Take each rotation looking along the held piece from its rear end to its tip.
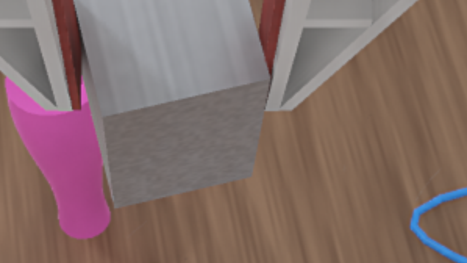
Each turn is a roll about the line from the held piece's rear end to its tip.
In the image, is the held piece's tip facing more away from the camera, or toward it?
away
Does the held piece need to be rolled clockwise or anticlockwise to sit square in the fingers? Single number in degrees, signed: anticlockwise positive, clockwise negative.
-14
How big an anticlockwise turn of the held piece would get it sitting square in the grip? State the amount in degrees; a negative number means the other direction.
-14
